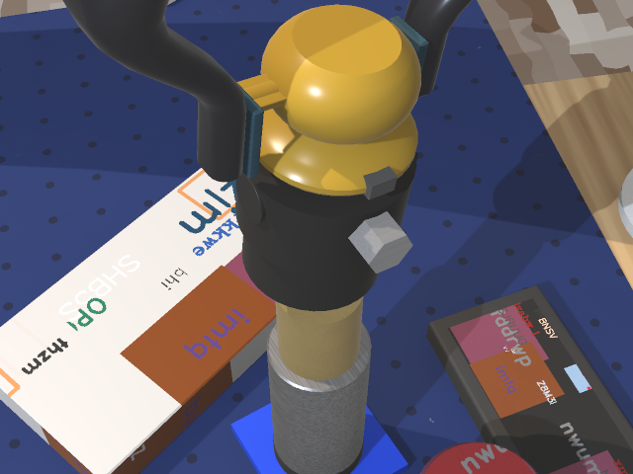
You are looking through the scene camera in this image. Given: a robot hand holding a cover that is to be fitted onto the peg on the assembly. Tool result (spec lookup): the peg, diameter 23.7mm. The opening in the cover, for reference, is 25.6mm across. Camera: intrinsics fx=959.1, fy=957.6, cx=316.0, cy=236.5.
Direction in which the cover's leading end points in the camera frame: [-0.11, 0.64, 0.76]
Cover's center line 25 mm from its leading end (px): x=322, y=187
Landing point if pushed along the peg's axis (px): x=311, y=291
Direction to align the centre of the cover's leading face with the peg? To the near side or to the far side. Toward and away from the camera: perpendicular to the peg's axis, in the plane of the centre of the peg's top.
Far side
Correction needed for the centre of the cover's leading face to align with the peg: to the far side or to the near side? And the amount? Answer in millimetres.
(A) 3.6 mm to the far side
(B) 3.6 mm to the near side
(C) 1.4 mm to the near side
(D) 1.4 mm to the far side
D
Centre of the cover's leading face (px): x=311, y=255
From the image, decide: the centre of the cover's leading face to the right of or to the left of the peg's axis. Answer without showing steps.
Left
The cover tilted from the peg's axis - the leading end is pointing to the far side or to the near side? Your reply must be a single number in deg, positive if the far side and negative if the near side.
-2
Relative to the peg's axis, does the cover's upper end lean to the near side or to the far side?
Far side
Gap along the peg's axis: 15.9 mm
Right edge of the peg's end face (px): x=363, y=287
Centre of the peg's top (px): x=319, y=287
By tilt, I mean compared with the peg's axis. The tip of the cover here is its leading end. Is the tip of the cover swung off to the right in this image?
No.
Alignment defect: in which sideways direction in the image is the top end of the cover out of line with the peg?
Right
